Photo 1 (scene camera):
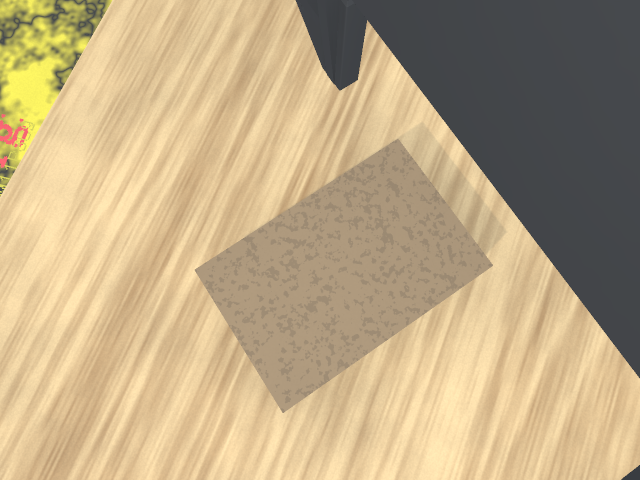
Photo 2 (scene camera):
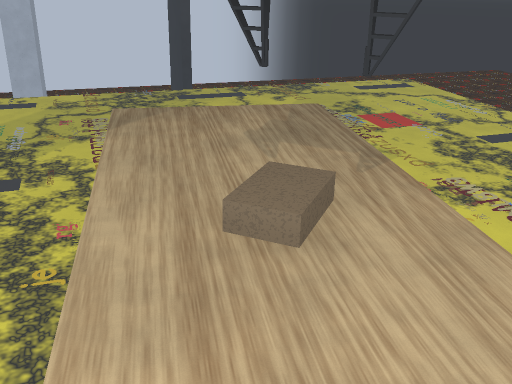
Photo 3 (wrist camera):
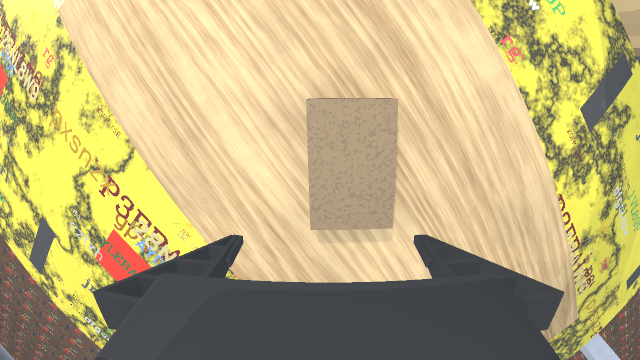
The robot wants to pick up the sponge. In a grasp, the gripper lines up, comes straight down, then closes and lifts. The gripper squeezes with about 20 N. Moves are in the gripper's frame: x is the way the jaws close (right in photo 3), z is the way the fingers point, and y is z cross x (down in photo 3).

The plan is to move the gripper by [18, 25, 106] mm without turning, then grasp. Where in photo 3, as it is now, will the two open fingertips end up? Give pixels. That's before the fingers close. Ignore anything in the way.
[304, 204] and [398, 204]

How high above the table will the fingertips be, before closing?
13 mm

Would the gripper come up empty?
No

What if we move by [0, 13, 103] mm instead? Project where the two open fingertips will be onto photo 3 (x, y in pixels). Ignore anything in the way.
[279, 191] and [377, 191]

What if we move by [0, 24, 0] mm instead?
[249, 283] and [407, 283]

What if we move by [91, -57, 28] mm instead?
[437, 103] and [551, 114]

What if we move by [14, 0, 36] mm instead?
[285, 208] and [421, 207]

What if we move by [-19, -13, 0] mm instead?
[200, 211] and [373, 212]

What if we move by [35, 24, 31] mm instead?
[323, 251] and [451, 247]

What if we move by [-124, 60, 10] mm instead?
[94, 296] and [183, 315]

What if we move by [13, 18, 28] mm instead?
[282, 244] and [419, 242]
